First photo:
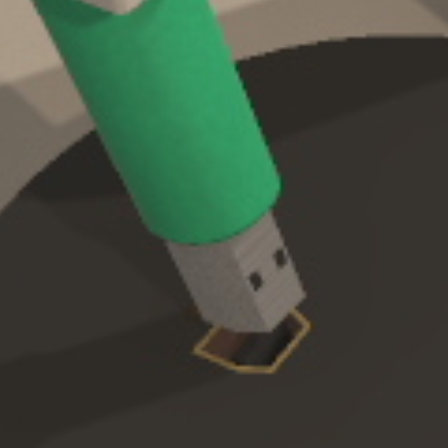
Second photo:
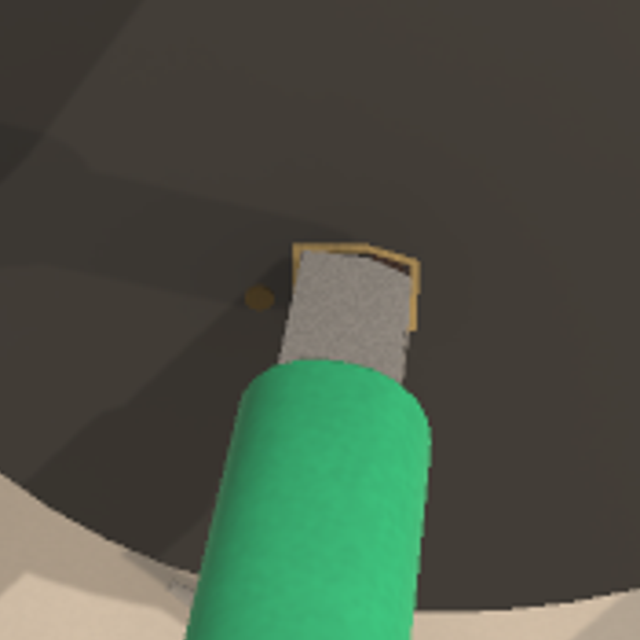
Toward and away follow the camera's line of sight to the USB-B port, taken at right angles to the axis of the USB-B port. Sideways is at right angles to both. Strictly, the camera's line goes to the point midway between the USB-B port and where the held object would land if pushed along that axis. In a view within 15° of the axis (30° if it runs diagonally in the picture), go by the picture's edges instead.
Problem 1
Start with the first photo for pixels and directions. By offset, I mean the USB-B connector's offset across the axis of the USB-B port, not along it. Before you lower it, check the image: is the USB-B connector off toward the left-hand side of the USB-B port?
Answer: No
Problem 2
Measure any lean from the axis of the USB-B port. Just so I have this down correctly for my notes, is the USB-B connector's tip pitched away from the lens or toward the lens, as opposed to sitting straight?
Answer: Toward
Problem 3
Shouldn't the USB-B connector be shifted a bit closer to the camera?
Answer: Yes
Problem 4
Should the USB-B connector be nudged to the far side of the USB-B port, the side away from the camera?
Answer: No
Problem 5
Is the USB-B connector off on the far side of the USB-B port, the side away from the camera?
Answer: Yes
